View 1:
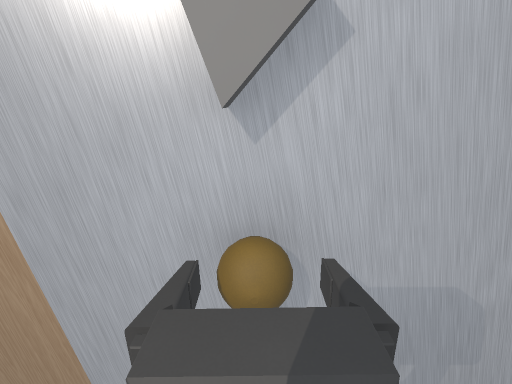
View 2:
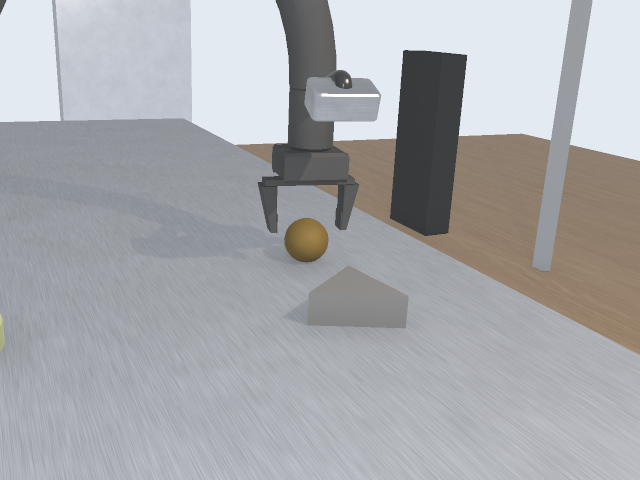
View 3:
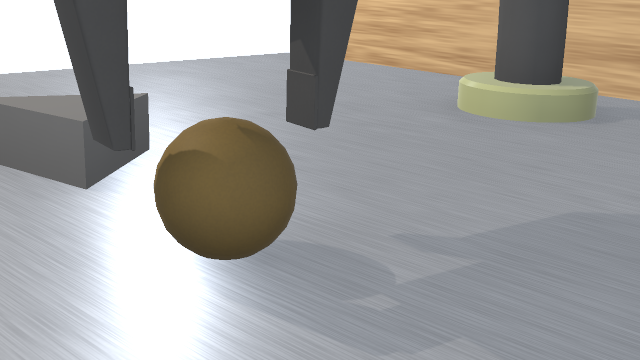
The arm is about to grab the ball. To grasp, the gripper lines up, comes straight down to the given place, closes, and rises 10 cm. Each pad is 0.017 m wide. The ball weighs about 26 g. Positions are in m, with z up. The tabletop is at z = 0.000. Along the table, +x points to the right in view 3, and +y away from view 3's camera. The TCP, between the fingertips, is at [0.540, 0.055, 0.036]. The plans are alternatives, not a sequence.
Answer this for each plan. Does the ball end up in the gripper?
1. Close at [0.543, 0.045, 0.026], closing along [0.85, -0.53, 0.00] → Yes.
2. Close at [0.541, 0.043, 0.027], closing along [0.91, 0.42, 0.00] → Yes.
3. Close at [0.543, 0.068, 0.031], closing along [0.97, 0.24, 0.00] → No.
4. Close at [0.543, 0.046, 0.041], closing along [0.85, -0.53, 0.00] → No.
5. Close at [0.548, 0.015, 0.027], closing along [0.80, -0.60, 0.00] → No.
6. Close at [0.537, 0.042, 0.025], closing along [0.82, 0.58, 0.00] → Yes.
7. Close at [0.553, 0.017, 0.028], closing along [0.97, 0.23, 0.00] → No.
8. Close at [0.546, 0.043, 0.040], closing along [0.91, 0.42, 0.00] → No.
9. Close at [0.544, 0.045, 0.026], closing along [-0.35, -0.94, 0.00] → Yes.
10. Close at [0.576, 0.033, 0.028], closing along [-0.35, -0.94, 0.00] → No.
